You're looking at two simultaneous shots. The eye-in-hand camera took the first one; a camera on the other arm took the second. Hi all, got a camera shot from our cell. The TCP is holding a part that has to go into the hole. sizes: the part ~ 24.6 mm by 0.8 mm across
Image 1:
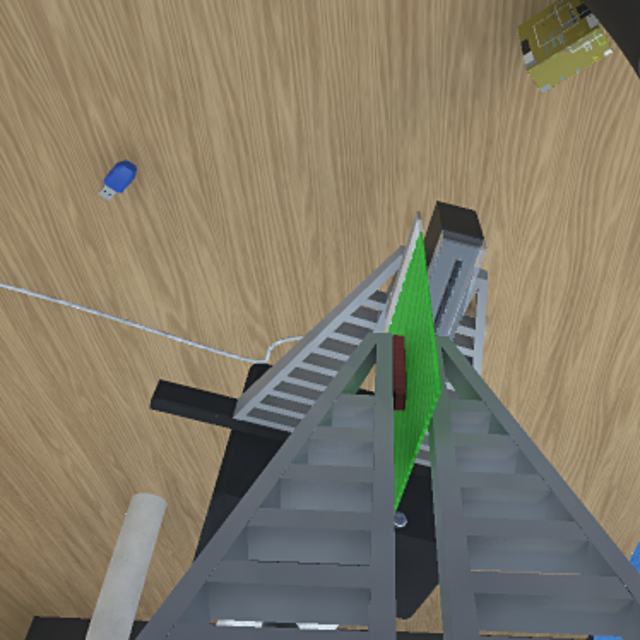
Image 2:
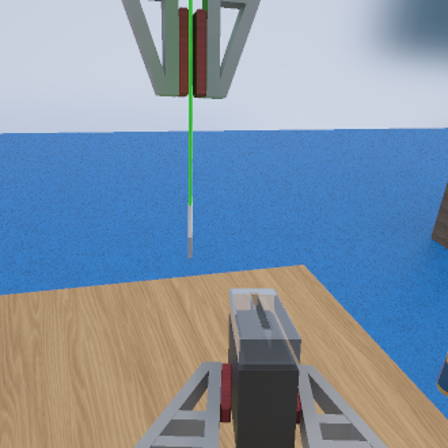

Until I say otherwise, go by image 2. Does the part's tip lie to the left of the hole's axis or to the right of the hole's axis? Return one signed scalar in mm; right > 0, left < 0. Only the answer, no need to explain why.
-14.7
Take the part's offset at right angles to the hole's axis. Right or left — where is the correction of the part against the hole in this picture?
Right
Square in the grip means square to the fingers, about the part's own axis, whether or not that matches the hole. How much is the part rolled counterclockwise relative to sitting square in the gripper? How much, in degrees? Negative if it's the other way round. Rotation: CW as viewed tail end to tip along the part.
-11.7
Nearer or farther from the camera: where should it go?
nearer
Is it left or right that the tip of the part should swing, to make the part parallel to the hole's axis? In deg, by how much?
0.2° right
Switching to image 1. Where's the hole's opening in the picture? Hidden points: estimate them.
(442, 307)
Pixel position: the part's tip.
(402, 263)
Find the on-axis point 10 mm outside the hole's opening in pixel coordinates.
(446, 330)
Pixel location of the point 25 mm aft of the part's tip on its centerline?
(406, 327)
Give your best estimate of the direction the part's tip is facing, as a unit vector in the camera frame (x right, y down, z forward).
[0.00, -0.45, 0.89]
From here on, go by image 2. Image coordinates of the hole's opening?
(260, 308)
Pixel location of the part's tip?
(190, 247)
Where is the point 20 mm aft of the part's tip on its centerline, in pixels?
(190, 151)
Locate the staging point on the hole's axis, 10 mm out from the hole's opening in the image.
(261, 259)
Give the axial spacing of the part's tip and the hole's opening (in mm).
9.9
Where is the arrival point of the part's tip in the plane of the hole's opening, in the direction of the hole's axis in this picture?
(190, 291)
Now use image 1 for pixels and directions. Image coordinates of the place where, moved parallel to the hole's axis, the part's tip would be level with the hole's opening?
(401, 242)
